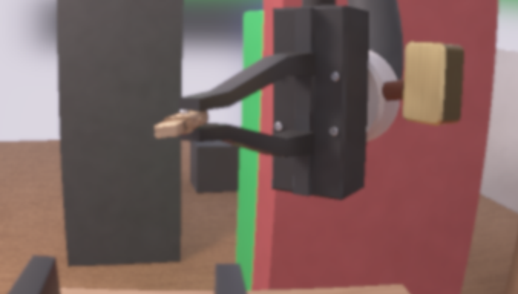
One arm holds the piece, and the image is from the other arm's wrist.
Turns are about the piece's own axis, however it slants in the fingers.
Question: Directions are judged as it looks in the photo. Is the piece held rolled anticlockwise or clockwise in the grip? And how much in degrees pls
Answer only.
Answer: 7° anticlockwise

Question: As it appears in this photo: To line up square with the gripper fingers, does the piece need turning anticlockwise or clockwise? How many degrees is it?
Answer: 7° clockwise

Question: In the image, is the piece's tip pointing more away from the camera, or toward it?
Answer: Toward

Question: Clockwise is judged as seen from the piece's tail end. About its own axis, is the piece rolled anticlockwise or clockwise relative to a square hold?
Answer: Clockwise
